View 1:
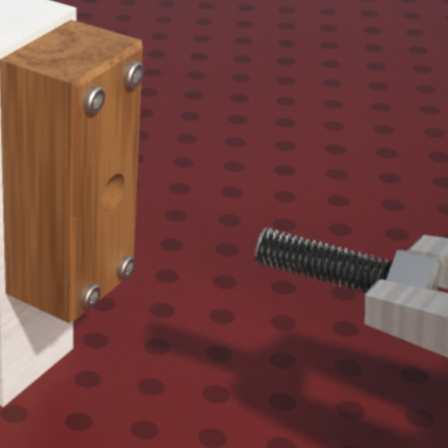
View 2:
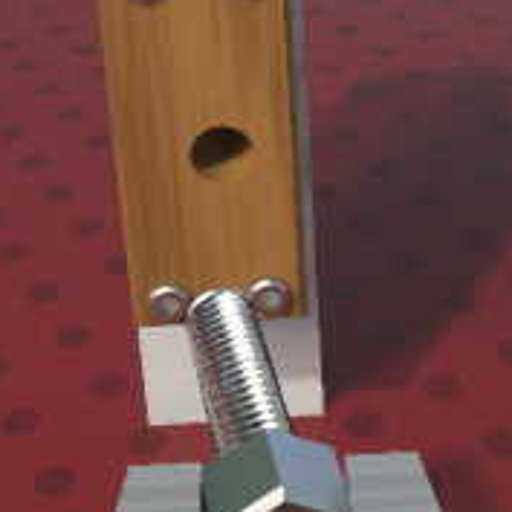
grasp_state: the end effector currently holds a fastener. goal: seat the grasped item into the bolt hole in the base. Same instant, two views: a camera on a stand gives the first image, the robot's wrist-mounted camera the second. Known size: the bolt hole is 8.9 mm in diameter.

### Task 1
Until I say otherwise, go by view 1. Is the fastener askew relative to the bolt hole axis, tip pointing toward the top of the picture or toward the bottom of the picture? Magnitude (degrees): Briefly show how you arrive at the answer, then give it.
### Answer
Tip at (260, 245)
20 mm back along its center line: (358, 271)
If it were straight, that would be at (352, 280)
The difference has a component of 10.1 px toward the top of the picture
At about 5.09 px/mm, that's 10.1 / 5.09 = 2.0 mm
Its back end leans asin(2.0 / 20) = 6° that way, so its tip points toward the bottom of the picture
Answer: 6° down
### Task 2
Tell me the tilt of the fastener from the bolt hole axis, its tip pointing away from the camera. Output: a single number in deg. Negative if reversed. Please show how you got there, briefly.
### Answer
If it were straight, the fastener would be seen about 69° from end-on
It's seen about 77° from end-on
Its back end leans 77 - 69 = 8° further from the camera, so its tip points nearer to the camera
Answer: -8
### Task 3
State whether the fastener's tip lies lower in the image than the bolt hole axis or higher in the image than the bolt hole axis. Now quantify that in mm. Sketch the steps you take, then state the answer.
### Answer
Tip at (260, 245), bolt hole at (113, 192)
Gap along the axis ≈ 36.6 mm
Pushed straight in, it lands at (113, 188)
Its miss has a component of 3.5 px toward the top of the picture
Scale that way ≈ 4.49 px/mm
Offset = 3.5 / 4.49 = 0.8 mm
Answer: 0.8 mm higher
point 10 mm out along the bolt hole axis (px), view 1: (151, 207)
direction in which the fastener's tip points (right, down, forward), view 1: [-0.85, -0.25, 0.46]
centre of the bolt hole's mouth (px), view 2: (222, 155)
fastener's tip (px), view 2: (219, 316)
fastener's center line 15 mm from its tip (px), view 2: (245, 407)
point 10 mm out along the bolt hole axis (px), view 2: (221, 194)
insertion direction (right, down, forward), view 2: [-0.03, -0.37, 0.93]
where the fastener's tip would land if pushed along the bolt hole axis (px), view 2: (221, 148)
